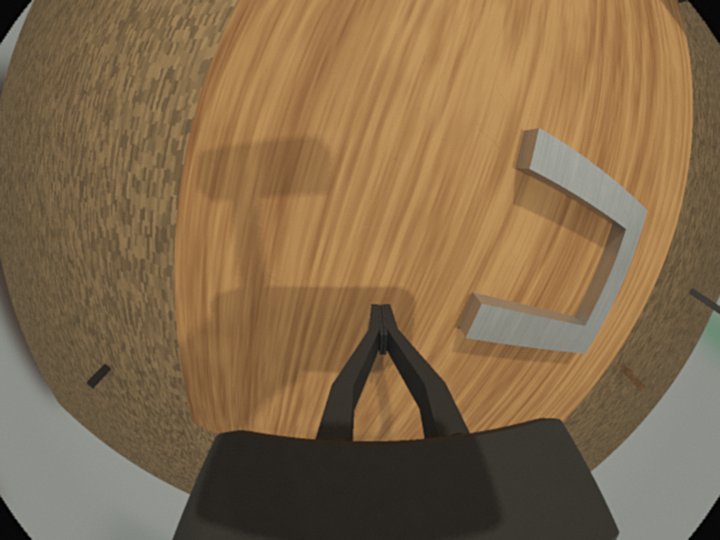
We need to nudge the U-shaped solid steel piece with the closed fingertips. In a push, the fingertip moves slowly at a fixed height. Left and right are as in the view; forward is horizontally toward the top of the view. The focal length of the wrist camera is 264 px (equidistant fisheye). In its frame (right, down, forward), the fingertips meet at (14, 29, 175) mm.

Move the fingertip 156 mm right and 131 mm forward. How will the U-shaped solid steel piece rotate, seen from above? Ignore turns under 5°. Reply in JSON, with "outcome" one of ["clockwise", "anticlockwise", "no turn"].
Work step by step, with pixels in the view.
The push goes from (380, 314) to (592, 144).
In the view, it goes mostly right.
The center of mass is at (582, 266).
The push's line passes above the center of mass.
Pushing right, above the center of mass, turns it clockwise.
Answer: {"outcome": "clockwise"}
